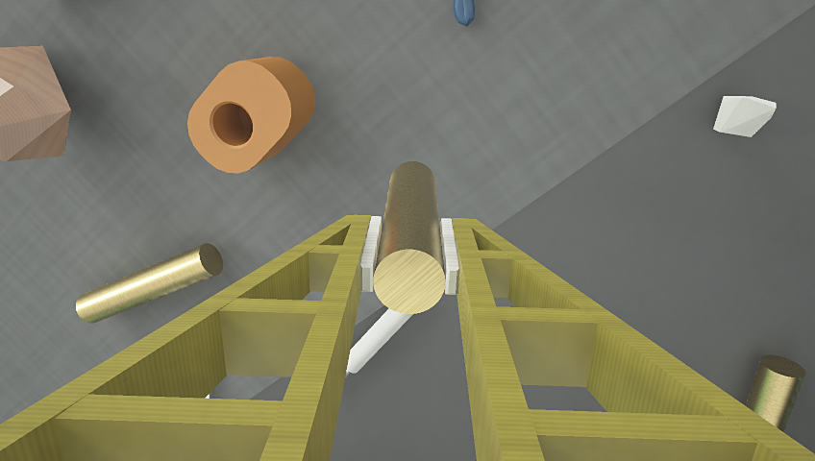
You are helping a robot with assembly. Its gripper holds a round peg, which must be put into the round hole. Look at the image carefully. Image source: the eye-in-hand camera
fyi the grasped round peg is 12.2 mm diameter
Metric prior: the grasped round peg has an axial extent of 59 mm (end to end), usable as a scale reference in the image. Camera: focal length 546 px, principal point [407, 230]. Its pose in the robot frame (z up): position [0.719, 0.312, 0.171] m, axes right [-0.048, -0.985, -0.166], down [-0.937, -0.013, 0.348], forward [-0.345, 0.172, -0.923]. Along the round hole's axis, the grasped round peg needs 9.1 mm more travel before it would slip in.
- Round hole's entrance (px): [231, 125]
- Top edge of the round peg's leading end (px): [412, 161]
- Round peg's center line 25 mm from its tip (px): [411, 214]
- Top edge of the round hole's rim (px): [229, 103]
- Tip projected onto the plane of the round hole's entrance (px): [417, 174]
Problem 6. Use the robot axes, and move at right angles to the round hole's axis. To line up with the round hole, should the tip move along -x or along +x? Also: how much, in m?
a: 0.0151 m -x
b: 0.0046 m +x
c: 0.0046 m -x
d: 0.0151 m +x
d
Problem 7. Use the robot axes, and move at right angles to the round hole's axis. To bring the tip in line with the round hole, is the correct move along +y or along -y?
+y
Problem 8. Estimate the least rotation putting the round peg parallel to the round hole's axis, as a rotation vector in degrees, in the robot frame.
[-9, 1, 0]
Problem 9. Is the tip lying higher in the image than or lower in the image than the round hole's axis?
Lower
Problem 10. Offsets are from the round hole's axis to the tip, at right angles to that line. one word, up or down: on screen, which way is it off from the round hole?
down
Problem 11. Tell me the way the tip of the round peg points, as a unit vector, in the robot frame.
[0.02, 0.15, -0.99]
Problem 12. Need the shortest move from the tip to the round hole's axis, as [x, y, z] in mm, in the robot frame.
[15.1, 54.4, 0.0]
